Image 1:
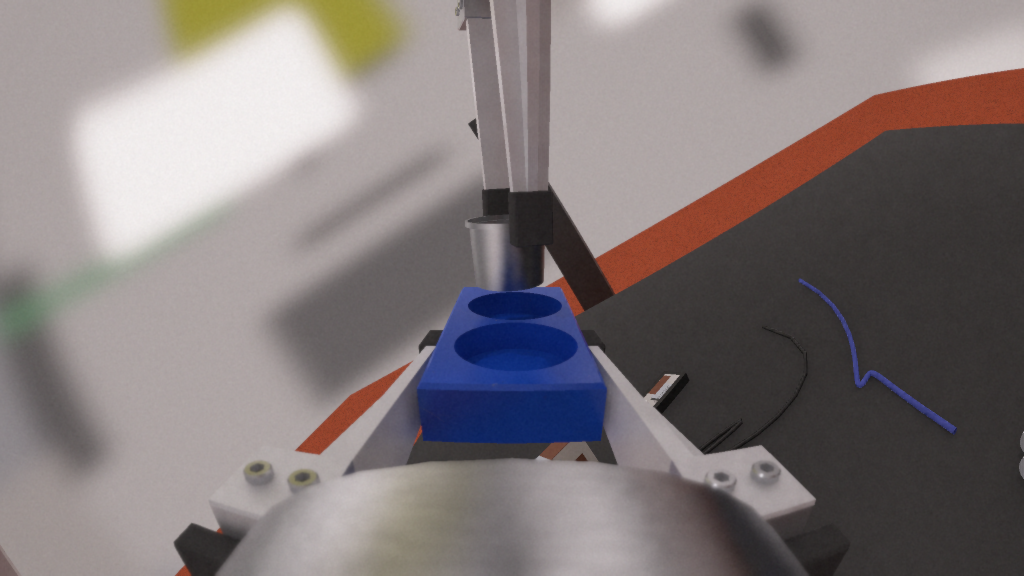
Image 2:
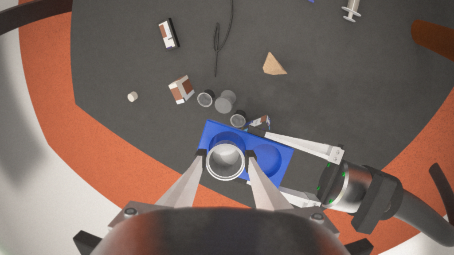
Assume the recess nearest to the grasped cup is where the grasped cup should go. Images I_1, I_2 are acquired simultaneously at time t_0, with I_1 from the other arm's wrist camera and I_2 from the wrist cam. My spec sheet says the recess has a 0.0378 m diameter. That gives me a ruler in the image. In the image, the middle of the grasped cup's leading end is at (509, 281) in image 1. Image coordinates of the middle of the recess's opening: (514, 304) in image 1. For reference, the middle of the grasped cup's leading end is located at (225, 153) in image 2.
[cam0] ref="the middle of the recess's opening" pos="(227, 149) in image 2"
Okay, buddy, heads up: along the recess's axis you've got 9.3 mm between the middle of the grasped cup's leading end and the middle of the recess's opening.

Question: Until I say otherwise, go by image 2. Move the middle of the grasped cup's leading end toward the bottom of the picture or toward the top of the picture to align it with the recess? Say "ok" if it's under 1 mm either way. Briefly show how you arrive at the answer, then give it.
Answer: Leading end at (225, 153), recess at (227, 149)
Gap along the axis ≈ 9.3 mm
Pushed straight in, it lands at (225, 151)
Its miss has a component of 1.6 px toward the bottom of the picture
Scale that way ≈ 0.97 px/mm
Offset = 1.6 / 0.97 = 1.6 mm
Answer: Up
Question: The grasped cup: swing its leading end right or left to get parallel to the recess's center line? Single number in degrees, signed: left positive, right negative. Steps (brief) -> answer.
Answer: Leading end at (225, 153)
20 mm back along its center line: (225, 160)
If it were straight, that would be at (225, 159)
The difference has a component of 0.3 px right
At about 1.19 px/mm, that's 0.3 / 1.19 = 0.3 mm
Its rear end leans asin(0.3 / 20) = 1° that way, so its leading end points left
Answer: -1
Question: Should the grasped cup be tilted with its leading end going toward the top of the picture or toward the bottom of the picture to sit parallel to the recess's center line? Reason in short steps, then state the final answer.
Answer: Leading end at (225, 153)
20 mm back along its center line: (225, 160)
If it were straight, that would be at (225, 159)
The difference has a component of 1.1 px toward the bottom of the picture
At about 1.13 px/mm, that's 1.1 / 1.13 = 1.0 mm
Its rear end leans asin(1.0 / 20) = 3° that way, so its leading end points toward the top of the picture
Answer: Down
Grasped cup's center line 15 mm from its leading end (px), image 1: (508, 244)
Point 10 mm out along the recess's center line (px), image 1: (515, 280)
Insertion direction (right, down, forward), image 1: [0.00, 0.97, 0.26]
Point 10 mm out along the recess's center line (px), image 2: (227, 152)
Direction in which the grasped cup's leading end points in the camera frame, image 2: [0.00, -0.15, 0.99]
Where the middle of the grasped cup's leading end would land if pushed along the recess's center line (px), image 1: (509, 303)
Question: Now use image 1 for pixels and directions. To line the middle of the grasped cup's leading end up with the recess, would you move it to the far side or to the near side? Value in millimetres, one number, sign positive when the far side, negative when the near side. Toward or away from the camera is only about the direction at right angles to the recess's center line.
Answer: -0.8
